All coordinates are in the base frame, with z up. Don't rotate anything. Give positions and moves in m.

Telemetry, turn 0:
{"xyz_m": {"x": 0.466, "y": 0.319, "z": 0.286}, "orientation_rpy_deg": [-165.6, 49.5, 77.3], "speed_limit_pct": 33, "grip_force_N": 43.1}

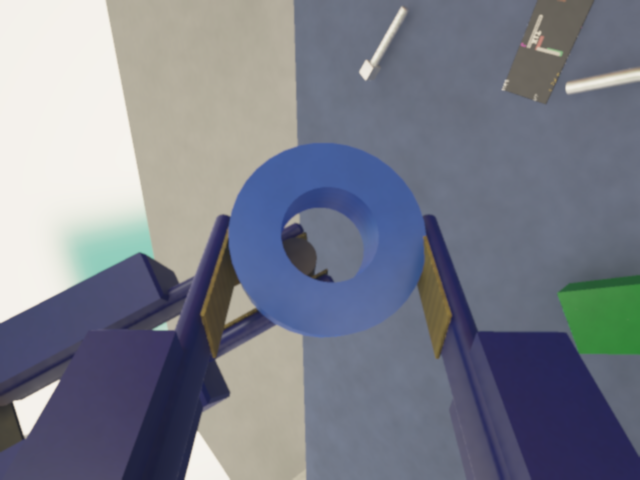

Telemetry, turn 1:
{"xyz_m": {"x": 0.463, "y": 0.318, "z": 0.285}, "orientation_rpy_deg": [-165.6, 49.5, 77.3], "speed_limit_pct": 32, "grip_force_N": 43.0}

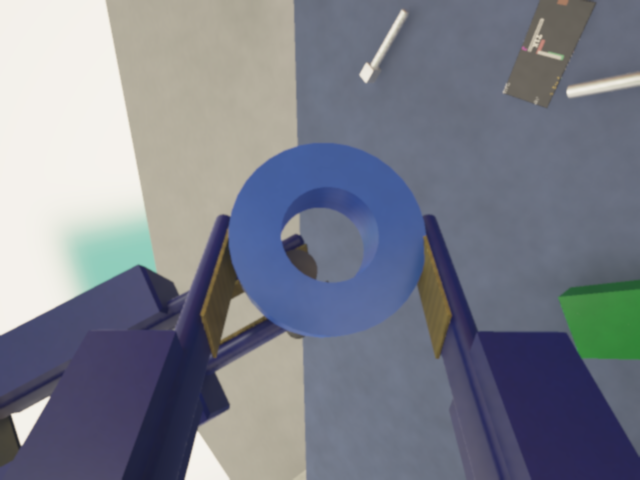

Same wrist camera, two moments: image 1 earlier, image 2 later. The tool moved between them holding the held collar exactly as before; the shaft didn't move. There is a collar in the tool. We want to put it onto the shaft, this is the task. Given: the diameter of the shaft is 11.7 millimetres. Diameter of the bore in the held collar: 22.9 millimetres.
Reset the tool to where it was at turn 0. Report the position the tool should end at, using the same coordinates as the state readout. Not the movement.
{"x": 0.466, "y": 0.319, "z": 0.286}
